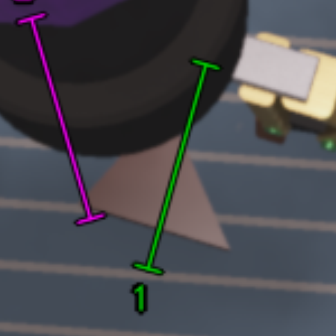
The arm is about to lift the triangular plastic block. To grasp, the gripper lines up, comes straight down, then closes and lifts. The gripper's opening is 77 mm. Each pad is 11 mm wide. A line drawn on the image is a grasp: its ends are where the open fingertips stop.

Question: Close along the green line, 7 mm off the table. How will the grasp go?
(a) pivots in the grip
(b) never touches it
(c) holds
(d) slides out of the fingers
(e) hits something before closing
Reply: c
